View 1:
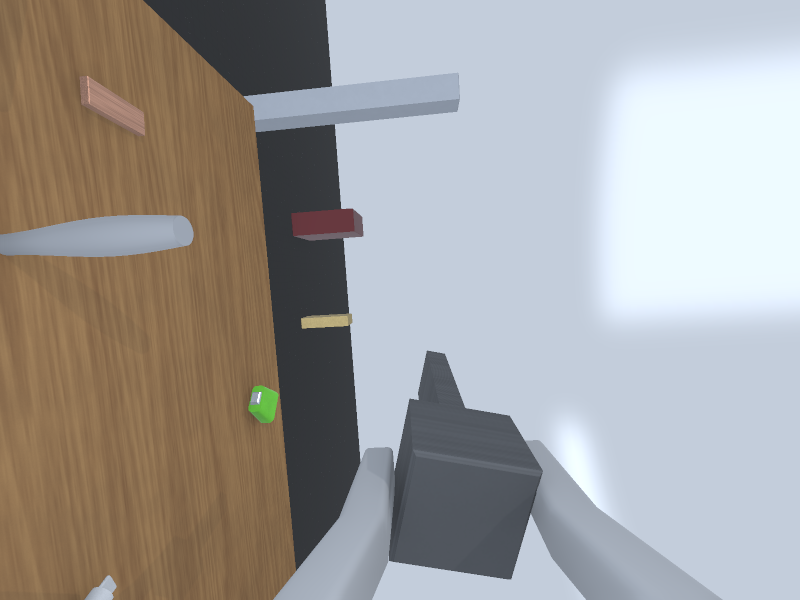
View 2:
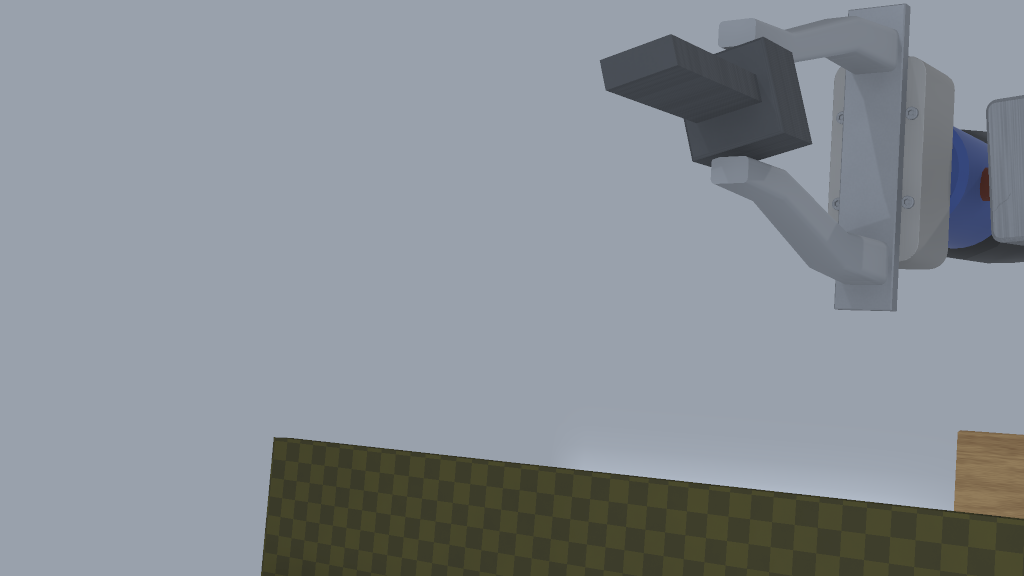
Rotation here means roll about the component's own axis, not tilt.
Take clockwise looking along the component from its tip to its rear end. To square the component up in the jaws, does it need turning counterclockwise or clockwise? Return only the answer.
Clockwise

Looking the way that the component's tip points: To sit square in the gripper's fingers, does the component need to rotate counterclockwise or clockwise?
Counterclockwise
